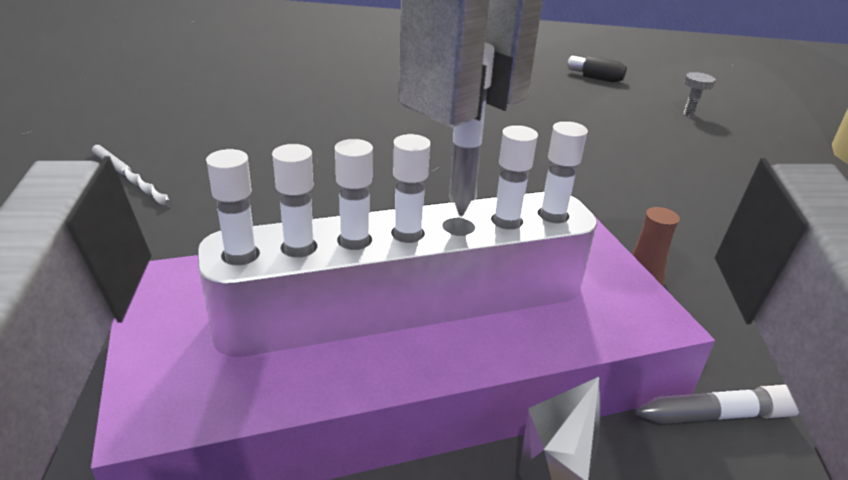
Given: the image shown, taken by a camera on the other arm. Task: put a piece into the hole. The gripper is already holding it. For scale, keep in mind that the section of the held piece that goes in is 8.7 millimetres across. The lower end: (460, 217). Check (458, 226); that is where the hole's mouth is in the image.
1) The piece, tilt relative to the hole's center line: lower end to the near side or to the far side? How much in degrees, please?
Far side, 1 deg

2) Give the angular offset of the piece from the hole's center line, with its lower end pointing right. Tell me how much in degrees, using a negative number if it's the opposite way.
1

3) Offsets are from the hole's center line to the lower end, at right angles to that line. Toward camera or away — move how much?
3.7 mm toward the camera.

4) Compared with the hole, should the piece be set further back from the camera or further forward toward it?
Further forward
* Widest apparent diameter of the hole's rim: 35 px
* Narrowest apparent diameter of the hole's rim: 19 px
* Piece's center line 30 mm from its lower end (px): (467, 133)
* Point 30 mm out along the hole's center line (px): (467, 141)
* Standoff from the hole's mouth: 1.2 mm
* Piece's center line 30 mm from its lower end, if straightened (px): (469, 132)
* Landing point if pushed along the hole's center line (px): (460, 220)
